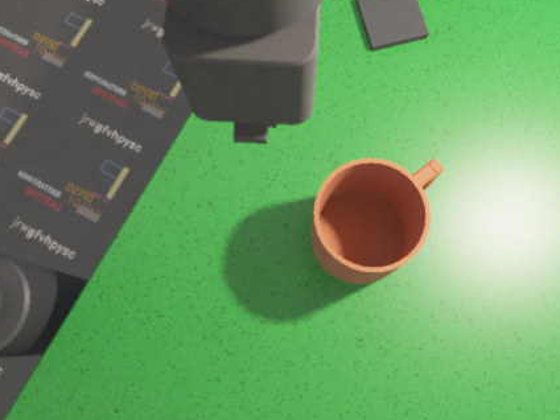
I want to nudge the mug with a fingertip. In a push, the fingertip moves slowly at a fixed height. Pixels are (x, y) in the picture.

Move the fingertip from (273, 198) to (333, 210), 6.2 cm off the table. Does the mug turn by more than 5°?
No.
